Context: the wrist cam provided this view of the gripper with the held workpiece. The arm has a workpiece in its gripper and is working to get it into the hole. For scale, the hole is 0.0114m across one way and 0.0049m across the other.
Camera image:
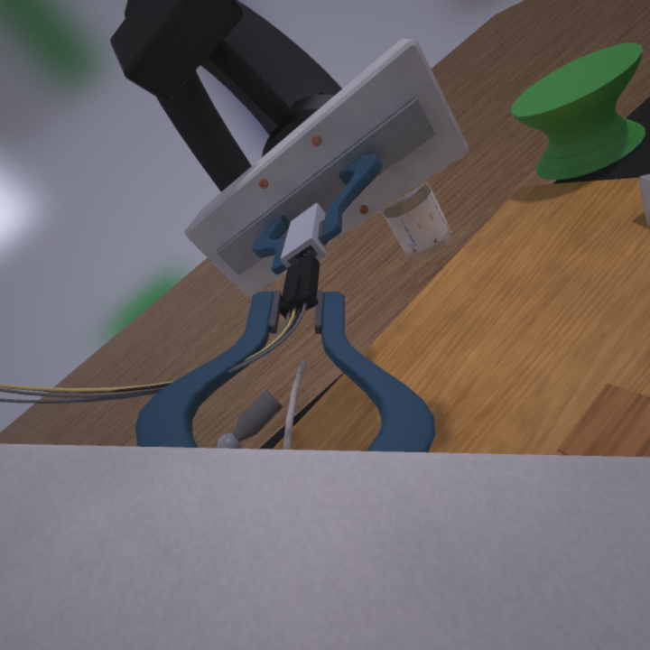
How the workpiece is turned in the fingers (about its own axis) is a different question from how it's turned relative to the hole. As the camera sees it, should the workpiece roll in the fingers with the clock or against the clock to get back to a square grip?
with the clock
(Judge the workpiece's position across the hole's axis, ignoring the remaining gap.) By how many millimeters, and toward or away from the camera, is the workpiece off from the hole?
2.5 mm toward the camera.
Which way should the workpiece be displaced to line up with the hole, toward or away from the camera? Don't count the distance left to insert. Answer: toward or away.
away
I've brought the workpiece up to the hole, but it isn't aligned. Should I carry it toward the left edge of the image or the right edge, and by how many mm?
The left edge, 0.8 mm
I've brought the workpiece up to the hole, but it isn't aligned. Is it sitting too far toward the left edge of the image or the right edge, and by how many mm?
The right edge, 0.8 mm
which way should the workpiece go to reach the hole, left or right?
left
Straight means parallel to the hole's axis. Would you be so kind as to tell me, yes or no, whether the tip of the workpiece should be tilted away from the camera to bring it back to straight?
Yes
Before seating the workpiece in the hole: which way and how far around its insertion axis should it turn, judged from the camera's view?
counterclockwise 4°
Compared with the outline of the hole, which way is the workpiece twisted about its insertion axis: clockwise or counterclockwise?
It's twisted clockwise.
